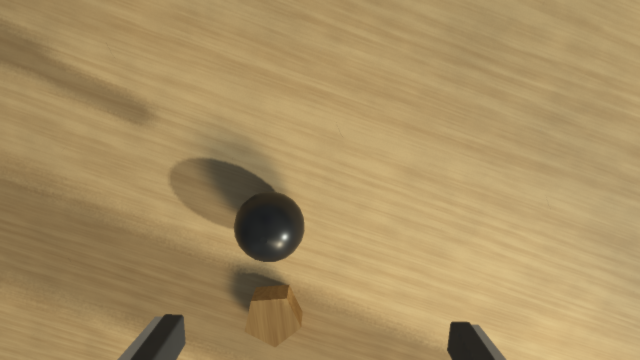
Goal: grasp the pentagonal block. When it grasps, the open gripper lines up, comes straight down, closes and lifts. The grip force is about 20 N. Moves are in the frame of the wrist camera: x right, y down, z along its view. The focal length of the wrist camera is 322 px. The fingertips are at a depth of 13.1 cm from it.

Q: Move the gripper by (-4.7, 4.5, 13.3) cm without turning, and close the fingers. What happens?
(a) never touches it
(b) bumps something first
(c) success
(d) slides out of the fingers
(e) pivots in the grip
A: c

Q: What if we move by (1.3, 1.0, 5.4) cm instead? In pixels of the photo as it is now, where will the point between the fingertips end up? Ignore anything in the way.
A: (340, 305)

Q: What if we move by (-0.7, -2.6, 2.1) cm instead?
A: (301, 257)
